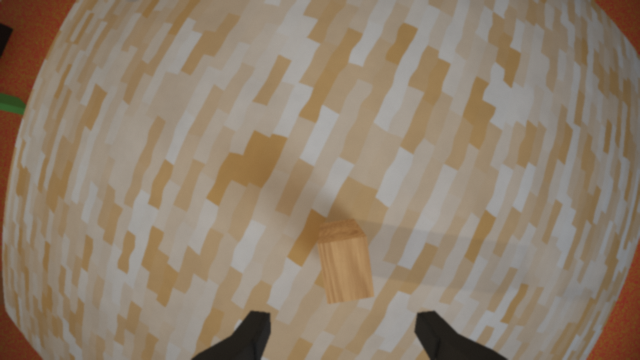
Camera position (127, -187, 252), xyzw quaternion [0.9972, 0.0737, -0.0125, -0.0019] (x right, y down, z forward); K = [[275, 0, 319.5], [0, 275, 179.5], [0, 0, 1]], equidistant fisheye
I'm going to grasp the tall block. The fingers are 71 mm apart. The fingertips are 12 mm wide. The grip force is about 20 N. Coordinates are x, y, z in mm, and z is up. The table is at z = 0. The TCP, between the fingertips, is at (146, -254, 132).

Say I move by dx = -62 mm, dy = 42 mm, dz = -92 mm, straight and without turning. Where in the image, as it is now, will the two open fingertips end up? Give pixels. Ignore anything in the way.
(224, 202) and (312, 205)

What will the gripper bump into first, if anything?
The tall block

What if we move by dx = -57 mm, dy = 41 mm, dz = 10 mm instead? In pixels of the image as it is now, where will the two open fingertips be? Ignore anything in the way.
(159, 224) and (311, 233)

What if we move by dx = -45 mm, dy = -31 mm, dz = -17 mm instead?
(199, 333) and (316, 347)

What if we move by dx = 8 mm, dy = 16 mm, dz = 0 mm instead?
(290, 296) and (437, 294)

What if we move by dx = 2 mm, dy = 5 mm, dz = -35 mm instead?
(285, 288) and (403, 289)

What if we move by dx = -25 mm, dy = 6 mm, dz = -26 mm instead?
(239, 283) and (363, 288)

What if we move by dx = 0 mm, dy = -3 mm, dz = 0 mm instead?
(270, 327) and (413, 327)

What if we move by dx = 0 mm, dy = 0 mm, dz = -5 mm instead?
(272, 318) and (412, 318)

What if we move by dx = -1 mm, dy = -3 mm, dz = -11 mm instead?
(272, 317) and (406, 317)
